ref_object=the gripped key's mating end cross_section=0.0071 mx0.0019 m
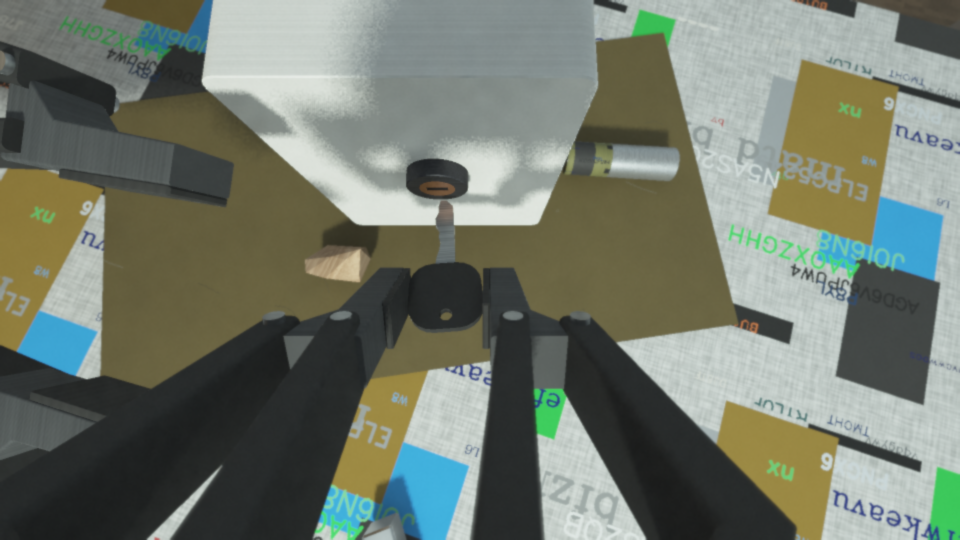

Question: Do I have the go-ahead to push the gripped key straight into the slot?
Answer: Not yet. Swing the gripped key's back end 21° away from the camera, pivoting on its leading end. Shift the gripped key 3 mm left and 4 mm toward the camera. Then guide it straight in.
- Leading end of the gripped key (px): (443, 202)
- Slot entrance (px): (437, 188)
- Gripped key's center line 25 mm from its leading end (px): (444, 256)
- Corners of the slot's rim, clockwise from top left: (426, 187), (447, 187), (448, 190), (427, 190)
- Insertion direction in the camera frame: [0.00, -0.99, 0.17]
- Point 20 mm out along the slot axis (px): (436, 241)
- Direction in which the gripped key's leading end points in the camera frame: [-0.07, -0.86, 0.51]
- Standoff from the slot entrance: 3 mm
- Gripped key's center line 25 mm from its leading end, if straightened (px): (442, 266)
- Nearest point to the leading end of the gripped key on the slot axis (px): (437, 197)
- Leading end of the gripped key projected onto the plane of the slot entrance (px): (443, 193)
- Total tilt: 21°
